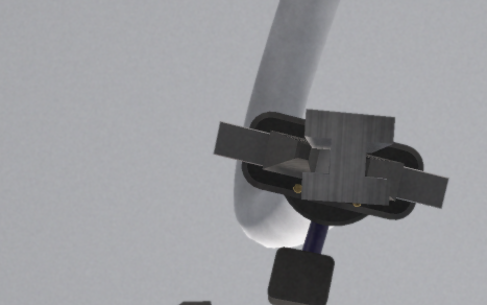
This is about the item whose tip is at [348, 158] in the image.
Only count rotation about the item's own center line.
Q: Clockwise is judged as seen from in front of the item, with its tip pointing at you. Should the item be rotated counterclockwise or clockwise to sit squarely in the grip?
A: clockwise
